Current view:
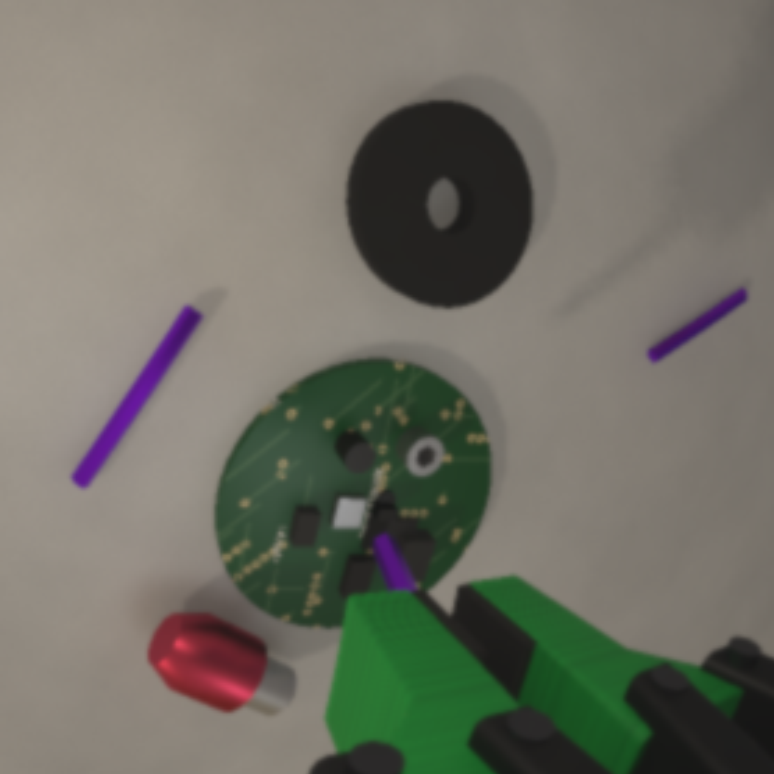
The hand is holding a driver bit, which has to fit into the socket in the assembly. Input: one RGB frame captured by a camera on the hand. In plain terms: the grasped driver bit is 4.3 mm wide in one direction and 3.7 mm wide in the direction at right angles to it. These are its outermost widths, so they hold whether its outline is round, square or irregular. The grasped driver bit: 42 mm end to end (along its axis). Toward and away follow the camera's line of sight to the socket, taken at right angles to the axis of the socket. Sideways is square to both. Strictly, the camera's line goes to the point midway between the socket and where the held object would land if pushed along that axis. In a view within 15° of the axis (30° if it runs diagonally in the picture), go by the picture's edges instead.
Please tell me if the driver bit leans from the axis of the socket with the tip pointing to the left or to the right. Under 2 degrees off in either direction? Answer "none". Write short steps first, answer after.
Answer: Tip at (382, 543)
10 mm back along its center line: (397, 577)
If it were straight, that would be at (404, 575)
The difference has a component of 6.1 px to the left
At about 6.32 px/mm, that's 6.1 / 6.32 = 1.0 mm
Its tail end leans asin(1.0 / 10) = 6° that way, so its tip points to the right
Answer: right
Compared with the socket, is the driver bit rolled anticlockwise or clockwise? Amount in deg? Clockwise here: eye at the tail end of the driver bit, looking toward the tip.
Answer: Hard to tell from this view: somewhere between 19 degrees clockwise and 20 degrees anticlockwise. A closer look or another angle would help.
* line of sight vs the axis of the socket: 36 degrees
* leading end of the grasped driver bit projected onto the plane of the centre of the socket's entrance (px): (342, 483)
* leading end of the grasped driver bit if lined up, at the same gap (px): (477, 510)
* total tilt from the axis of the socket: 6 degrees
